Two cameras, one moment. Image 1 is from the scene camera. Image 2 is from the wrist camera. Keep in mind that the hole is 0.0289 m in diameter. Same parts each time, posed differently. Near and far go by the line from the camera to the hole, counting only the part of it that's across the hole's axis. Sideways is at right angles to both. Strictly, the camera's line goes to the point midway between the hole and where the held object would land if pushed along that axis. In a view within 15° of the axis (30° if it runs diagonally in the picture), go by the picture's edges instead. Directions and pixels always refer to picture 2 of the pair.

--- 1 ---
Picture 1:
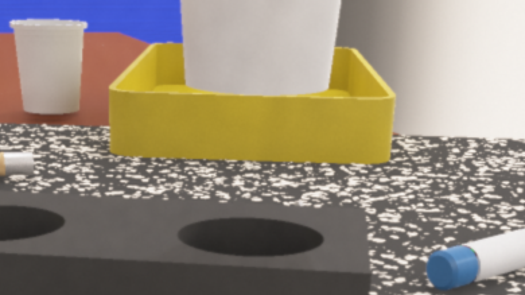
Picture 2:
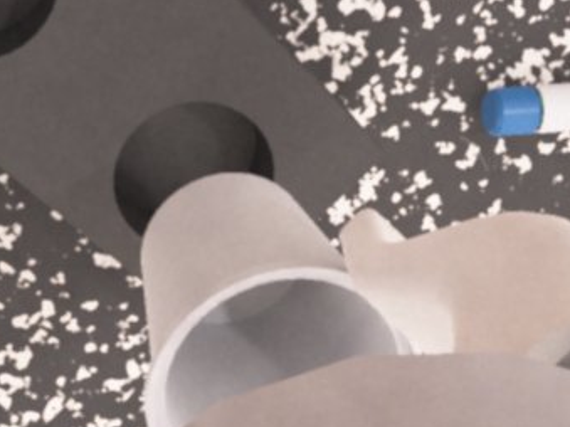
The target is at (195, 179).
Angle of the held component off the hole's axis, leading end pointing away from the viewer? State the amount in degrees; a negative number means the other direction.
0

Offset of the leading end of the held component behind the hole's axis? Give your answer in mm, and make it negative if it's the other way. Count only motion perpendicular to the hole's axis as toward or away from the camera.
0.0

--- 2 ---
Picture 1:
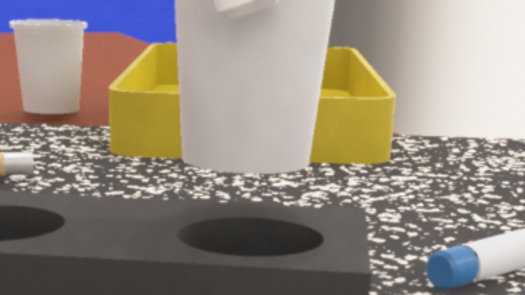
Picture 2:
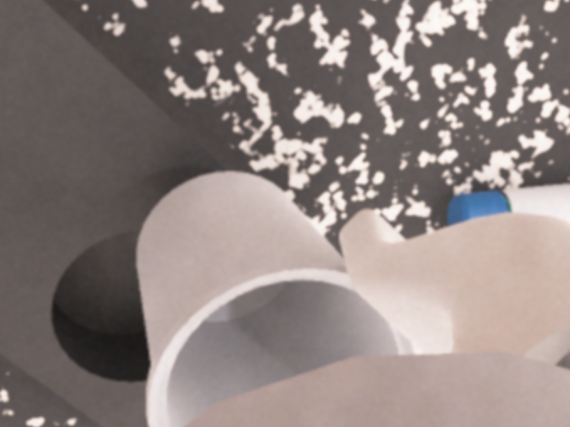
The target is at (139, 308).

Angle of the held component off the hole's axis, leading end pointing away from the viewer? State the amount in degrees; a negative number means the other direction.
-1

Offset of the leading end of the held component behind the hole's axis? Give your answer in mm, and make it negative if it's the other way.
-11.4

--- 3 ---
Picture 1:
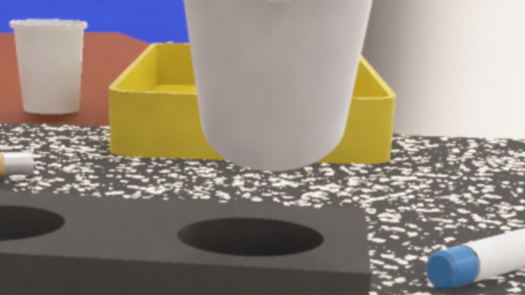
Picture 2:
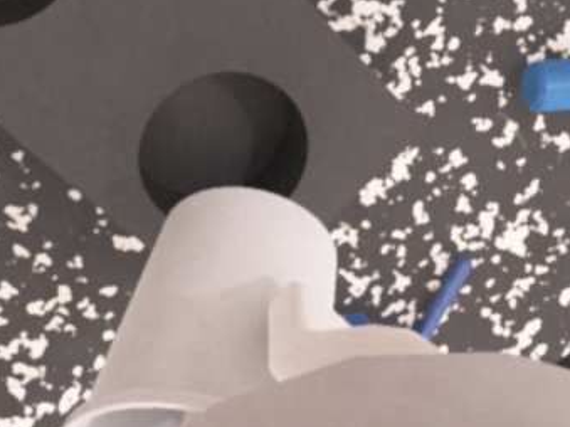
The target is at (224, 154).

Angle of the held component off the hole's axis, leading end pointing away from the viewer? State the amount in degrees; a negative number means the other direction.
-12

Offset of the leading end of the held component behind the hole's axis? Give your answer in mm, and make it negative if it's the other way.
+4.9

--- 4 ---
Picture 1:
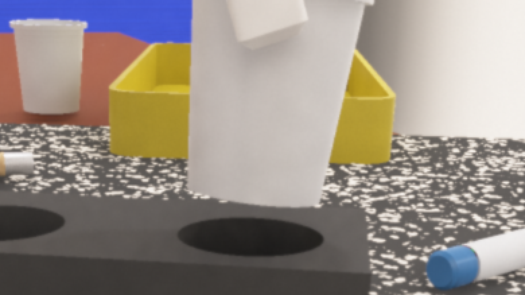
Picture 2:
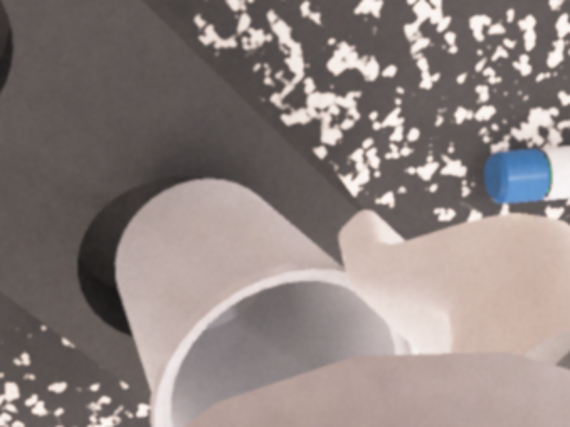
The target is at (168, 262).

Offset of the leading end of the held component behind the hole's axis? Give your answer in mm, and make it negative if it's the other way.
-2.7

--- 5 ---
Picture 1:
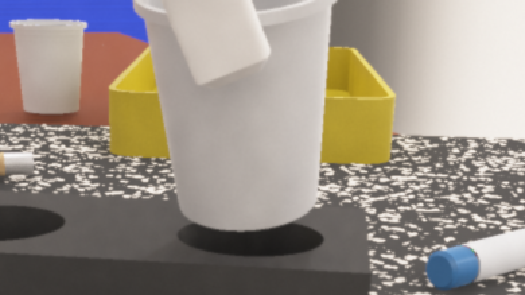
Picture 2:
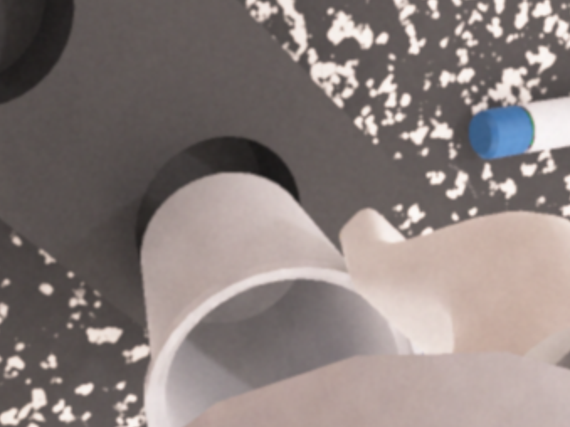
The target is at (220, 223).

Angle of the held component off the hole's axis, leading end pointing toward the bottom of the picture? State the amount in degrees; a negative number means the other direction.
-6

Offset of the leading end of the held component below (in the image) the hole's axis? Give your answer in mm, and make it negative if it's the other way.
+1.6

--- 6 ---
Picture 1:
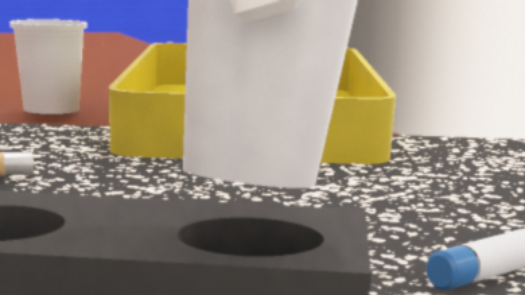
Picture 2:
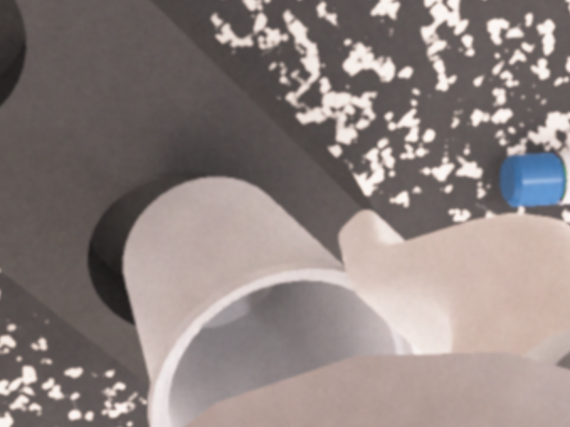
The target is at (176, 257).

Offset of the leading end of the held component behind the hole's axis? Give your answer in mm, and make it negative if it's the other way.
-4.6
